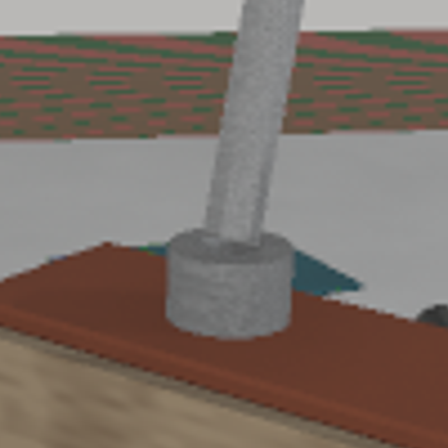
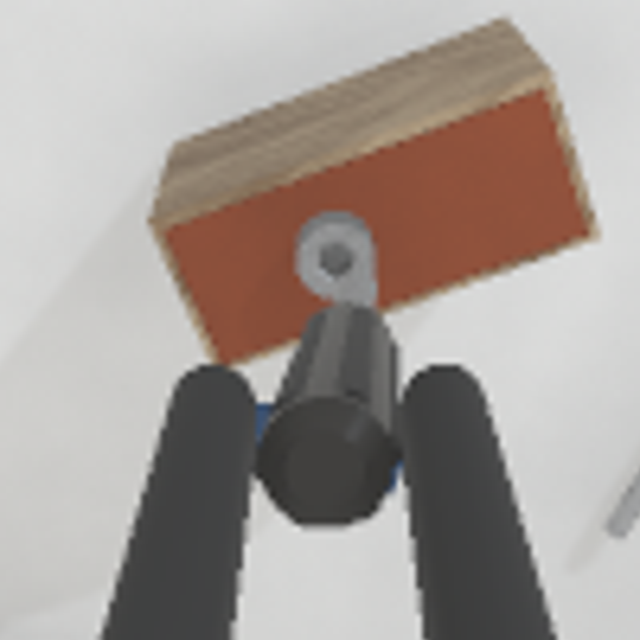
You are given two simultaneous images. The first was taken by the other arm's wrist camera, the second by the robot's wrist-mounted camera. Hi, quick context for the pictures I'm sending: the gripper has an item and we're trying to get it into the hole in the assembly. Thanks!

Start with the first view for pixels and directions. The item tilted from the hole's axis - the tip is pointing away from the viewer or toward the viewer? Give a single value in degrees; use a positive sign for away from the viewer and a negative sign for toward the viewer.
-10
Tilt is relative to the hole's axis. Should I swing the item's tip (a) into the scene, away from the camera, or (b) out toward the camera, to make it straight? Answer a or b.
a
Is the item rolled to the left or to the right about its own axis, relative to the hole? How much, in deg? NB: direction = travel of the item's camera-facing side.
Hard to tell from this view: somewhere between 50° left and 14° left. A closer look or another angle would help.
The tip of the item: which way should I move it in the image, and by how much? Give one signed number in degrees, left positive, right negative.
-8°
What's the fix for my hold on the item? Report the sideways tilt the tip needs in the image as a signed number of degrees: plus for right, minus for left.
8°
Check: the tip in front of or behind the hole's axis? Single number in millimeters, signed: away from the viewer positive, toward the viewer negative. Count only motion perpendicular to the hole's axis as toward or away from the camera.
-5.9
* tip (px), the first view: (230, 238)
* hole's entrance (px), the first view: (231, 245)
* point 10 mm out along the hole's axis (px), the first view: (234, 170)
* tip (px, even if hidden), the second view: (359, 282)
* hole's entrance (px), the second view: (336, 262)
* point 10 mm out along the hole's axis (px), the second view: (337, 277)
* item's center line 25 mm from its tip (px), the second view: (356, 298)
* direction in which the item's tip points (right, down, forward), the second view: [0.04, -0.23, 0.97]
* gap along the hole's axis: 2.7 mm
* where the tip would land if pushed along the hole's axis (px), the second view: (359, 278)
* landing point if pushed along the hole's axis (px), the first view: (229, 258)
